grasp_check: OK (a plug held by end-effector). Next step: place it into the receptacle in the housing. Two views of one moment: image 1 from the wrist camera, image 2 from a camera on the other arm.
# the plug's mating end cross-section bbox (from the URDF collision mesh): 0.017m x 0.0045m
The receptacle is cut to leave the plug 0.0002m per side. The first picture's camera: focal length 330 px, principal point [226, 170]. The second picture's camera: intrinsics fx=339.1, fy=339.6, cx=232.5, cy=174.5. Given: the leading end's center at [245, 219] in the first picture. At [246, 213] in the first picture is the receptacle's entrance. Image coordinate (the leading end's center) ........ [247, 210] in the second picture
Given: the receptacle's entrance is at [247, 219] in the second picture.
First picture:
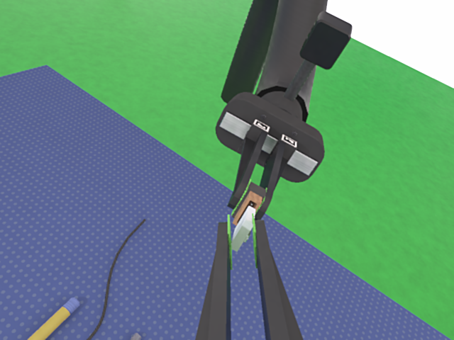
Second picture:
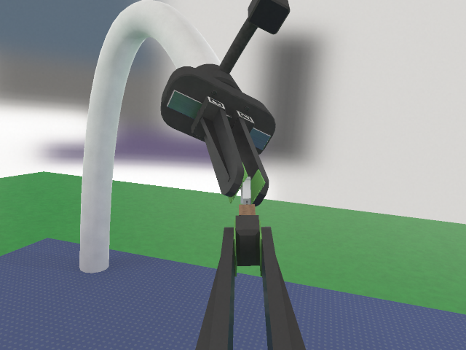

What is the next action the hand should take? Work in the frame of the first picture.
It's lined up and straight, so push it straight in.
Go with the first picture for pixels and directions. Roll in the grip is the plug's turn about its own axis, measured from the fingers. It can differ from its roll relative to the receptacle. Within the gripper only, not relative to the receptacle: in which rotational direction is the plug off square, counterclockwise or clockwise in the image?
Clockwise
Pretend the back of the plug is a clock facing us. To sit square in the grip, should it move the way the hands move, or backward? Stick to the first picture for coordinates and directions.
It should move backward, 32°.
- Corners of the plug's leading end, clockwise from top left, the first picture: [248, 205], [255, 209], [241, 232], [234, 228]
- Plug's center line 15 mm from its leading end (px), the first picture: [242, 230]
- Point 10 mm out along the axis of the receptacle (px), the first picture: [245, 220]
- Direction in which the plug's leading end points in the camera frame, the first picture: [0.15, -0.27, 0.95]
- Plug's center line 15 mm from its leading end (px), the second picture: [246, 195]
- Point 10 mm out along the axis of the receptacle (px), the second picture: [247, 208]
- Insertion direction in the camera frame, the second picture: [-0.02, 0.52, -0.85]
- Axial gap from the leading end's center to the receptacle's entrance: 8.1 mm
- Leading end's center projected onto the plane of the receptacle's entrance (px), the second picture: [247, 219]
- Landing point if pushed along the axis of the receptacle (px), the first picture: [246, 213]
